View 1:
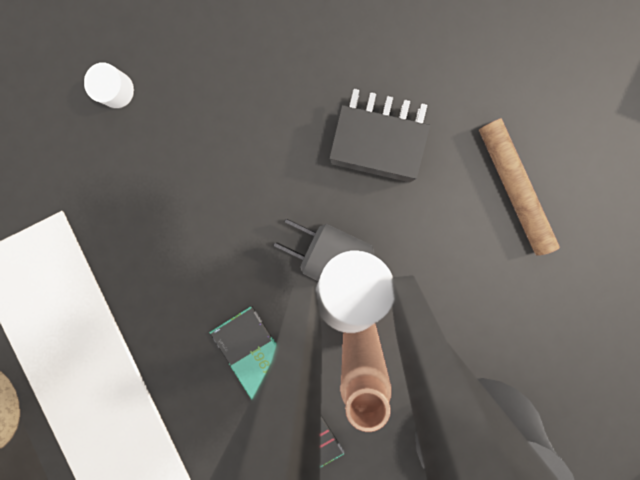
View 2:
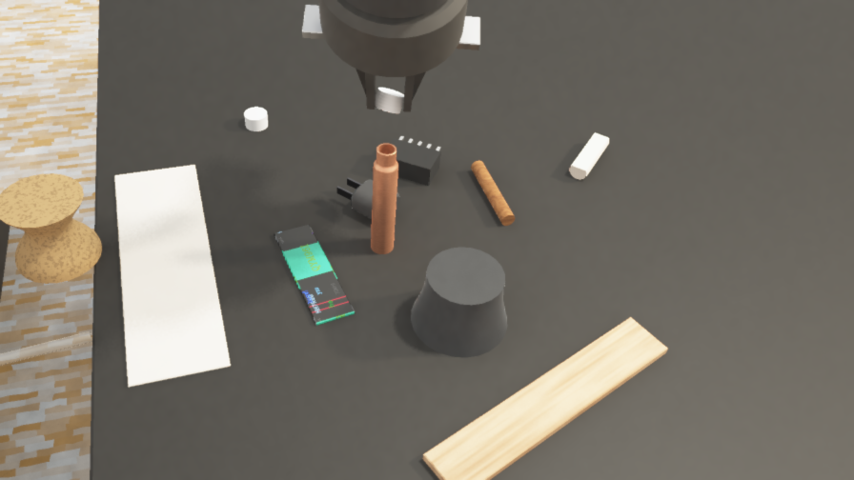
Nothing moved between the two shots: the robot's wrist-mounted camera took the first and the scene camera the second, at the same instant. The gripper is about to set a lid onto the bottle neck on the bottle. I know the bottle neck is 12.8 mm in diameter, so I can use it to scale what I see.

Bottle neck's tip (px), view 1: (367, 410)
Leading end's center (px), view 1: (348, 298)
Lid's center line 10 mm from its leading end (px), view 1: (356, 288)
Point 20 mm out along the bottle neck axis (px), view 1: (371, 451)
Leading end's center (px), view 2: (386, 109)
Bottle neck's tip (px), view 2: (386, 149)
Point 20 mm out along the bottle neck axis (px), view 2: (387, 123)
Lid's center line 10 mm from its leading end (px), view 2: (391, 94)
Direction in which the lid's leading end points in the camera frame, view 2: [-0.30, 0.90, 0.33]
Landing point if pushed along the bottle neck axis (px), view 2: (386, 117)
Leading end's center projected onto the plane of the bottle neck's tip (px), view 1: (348, 293)
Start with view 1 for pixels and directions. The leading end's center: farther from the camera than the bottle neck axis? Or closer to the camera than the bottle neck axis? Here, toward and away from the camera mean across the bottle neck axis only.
Closer
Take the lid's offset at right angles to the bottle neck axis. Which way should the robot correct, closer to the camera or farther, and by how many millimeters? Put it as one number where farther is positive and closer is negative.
+34.7 mm
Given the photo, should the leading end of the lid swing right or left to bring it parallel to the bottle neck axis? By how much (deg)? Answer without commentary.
Right, 12°
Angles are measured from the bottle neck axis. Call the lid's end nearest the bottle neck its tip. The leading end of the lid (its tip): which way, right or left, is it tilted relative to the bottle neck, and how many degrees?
Left, 12°
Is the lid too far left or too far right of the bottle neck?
left
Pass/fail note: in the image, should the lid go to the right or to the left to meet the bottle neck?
To the right
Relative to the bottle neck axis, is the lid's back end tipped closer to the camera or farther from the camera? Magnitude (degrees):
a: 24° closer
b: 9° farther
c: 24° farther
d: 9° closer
a
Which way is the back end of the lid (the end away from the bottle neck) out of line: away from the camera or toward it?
Toward it
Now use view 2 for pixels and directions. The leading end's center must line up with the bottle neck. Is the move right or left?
Right
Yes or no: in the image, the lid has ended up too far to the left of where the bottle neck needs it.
Yes
